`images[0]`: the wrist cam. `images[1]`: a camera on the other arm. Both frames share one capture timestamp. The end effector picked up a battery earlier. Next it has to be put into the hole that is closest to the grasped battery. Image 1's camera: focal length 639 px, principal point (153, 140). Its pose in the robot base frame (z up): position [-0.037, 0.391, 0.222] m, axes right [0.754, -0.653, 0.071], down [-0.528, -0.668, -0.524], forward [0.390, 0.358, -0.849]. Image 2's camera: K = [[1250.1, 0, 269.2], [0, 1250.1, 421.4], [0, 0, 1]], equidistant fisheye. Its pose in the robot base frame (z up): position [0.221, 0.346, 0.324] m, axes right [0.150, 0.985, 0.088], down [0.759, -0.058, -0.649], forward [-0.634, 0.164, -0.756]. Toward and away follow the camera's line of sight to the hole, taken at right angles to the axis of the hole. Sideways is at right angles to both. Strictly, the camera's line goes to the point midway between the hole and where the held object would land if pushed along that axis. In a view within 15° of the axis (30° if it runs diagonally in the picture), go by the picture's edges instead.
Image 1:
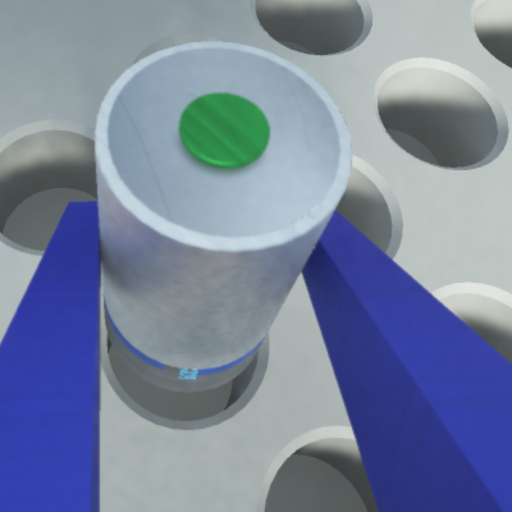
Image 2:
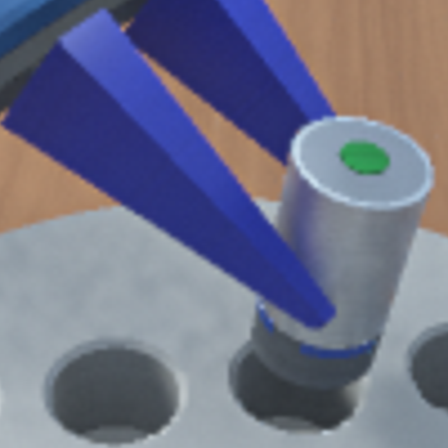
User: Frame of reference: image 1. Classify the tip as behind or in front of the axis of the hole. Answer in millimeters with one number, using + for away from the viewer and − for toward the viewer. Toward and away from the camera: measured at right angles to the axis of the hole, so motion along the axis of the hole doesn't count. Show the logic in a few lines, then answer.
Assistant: Image 1: tip at (184, 309), hole at (184, 336)
Image 2: tip at (313, 342), hole at (299, 379)
Let g be the gap along the axis, d the offset away from image 1's camera, and s the offset to the right in image 1
s ≈ -2.0 mm
In image 1 it looks 4.9 mm out along the axis: 0.28 g + 0.96 d + 0.02 s = 4.9
In image 2 it looks 10.2 mm out along the axis: 0.68 g - 0.54 d - 0.49 s = 10.2
Solving: g = 14.3 mm, d = 1.0 mm
So: 1.0

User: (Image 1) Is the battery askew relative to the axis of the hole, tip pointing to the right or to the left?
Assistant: right

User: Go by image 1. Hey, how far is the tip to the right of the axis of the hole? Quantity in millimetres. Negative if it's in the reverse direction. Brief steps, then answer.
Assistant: Tip at (184, 309), hole at (184, 336)
Gap along the axis ≈ 14.3 mm
Pushed straight in, it lands at (177, 328)
Its miss has a component of 9.0 px to the left
Scale that way ≈ 4.53 px/mm
Offset = 9.0 / 4.53 = 2.0 mm
So: -2.0

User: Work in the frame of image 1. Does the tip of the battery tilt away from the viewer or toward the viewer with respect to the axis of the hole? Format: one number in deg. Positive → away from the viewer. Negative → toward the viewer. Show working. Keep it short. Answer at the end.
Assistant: If it were straight, the battery would be seen about 18° from end-on
It's seen about 22° from end-on
Its rear end leans 22 - 18 = 4° away from the viewer, so its tip points toward the viewer
So: -4
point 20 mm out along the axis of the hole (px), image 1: (195, 309)
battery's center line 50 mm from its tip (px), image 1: (213, 178)
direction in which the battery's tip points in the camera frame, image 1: [-0.04, 0.58, 0.81]
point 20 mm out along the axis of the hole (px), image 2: (307, 327)
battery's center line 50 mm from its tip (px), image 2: (353, 196)
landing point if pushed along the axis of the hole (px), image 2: (307, 379)
